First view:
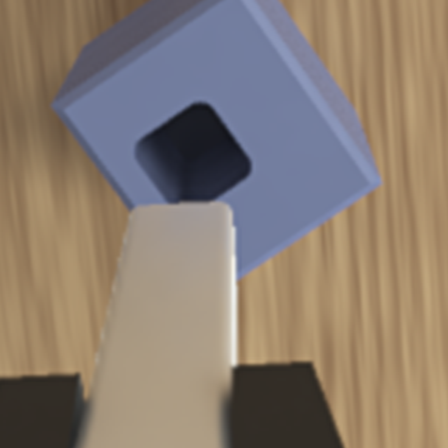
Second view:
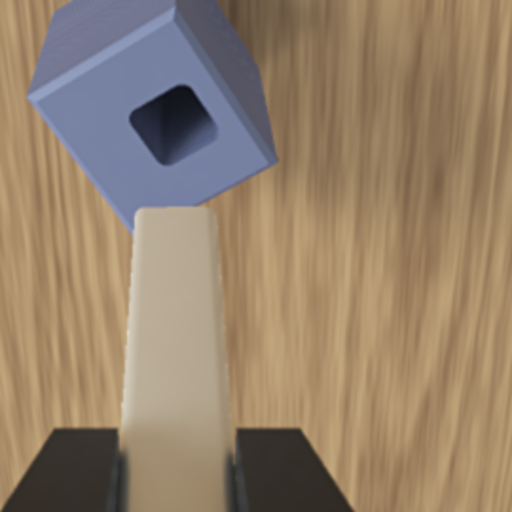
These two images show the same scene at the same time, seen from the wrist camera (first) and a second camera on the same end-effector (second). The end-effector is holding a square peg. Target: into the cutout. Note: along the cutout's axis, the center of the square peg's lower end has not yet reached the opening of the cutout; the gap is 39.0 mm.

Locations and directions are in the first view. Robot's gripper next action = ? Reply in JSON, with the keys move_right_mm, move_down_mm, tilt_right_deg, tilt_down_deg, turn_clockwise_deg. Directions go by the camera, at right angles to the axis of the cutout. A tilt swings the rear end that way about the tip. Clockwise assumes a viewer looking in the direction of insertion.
{"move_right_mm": 0.1, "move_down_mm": -0.4, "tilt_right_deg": 0, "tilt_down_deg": 0, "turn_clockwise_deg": -32}
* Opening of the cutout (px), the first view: x=192, y=159
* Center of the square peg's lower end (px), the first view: x=182, y=252
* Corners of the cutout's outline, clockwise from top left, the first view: x=126, y=148, x=204, y=94, x=258, y=170, x=181, y=222
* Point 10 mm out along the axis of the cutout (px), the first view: x=190, y=178
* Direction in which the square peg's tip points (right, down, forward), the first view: [-0.04, -0.21, 0.98]
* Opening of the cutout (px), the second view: x=174, y=125
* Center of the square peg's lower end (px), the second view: x=175, y=241
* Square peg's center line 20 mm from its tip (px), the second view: x=175, y=327
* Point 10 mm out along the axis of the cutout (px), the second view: x=174, y=151
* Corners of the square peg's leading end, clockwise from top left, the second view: x=134, y=207, x=216, y=207, x=214, y=274, x=136, y=274
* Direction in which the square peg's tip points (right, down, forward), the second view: [0.00, -0.46, 0.89]
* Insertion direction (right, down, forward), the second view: [0.00, -0.46, 0.89]
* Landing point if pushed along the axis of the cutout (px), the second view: x=174, y=123
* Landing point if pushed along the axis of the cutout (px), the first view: x=192, y=162
